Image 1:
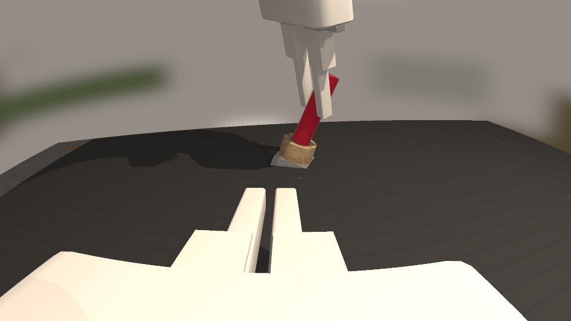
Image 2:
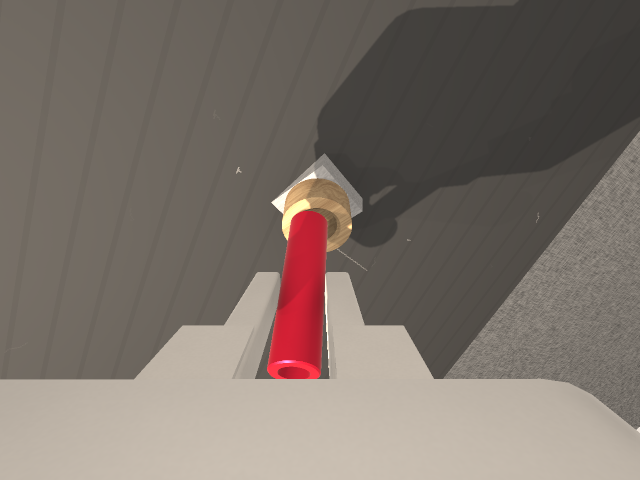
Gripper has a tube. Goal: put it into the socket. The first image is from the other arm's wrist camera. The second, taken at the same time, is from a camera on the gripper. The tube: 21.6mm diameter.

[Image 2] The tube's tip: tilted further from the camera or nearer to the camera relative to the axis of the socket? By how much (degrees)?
7 degrees nearer
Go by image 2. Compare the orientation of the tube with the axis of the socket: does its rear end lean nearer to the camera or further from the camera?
further
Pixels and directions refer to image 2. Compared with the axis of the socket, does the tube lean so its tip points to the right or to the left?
right
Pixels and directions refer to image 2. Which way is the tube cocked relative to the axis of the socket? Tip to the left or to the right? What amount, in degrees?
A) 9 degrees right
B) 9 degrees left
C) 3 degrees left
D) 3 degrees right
D
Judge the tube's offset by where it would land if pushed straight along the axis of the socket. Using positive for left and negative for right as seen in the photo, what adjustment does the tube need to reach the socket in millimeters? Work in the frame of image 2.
-5 mm
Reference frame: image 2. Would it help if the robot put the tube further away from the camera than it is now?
Yes
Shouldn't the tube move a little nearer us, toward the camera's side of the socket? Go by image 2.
No
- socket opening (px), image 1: (300, 140)
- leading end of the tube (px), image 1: (300, 141)
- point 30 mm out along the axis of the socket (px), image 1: (307, 117)
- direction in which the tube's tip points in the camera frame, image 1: [-0.38, 0.84, 0.39]
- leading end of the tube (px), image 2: (309, 224)
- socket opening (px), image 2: (317, 227)
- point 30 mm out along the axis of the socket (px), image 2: (316, 262)
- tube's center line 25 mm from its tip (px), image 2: (305, 257)
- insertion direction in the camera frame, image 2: [0.00, -0.64, 0.77]
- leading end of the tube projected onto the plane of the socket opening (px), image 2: (309, 223)
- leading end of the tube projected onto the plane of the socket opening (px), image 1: (300, 142)
